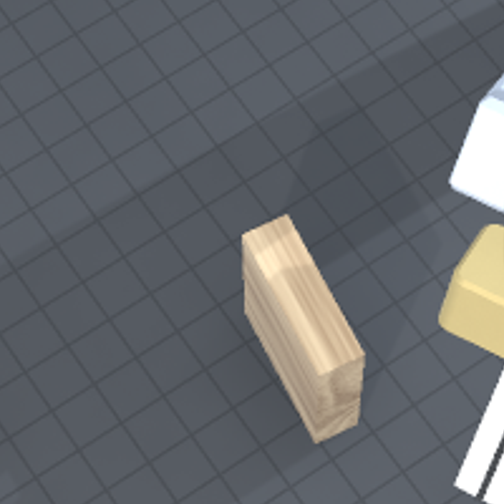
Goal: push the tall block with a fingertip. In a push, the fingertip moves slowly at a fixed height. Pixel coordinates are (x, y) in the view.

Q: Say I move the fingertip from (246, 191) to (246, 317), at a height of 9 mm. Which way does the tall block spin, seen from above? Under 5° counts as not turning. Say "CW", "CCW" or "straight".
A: CCW
